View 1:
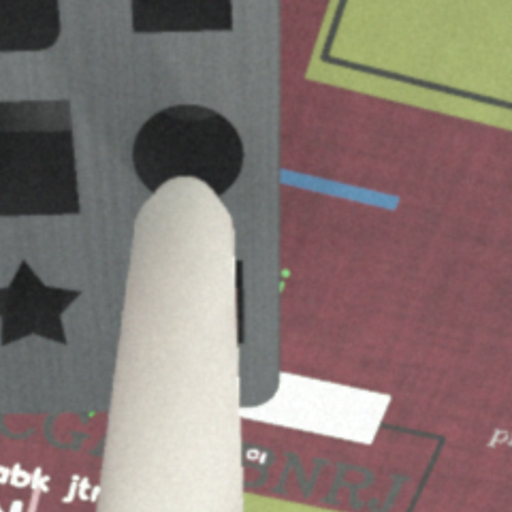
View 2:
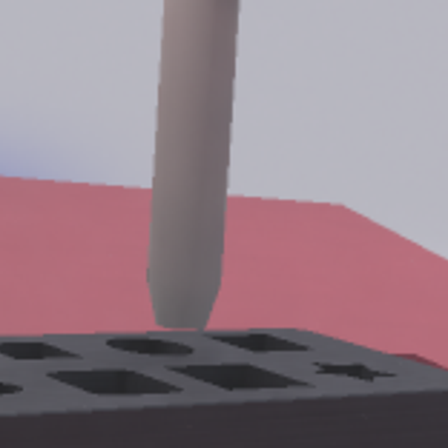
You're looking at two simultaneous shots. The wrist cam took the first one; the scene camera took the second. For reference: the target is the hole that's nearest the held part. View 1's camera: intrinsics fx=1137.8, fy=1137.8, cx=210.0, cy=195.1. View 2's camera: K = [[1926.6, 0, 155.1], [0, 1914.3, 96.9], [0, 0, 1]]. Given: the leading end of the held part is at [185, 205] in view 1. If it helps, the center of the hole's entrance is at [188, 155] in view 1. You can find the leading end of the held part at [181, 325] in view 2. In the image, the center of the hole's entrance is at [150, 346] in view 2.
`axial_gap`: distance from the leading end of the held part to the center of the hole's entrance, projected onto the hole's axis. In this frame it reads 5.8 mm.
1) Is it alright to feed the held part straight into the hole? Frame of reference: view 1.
No. Swing the held part's tail end 2° away from the camera, pivoting on its tip. Move the held part 9.0 mm towards the camera. Then slide it straight in.
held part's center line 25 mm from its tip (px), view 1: [182, 262]
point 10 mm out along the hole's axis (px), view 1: [187, 176]
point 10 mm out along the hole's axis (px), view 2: [153, 309]
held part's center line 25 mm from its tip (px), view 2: [186, 233]
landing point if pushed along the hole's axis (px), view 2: [179, 346]
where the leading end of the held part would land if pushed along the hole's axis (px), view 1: [185, 192]
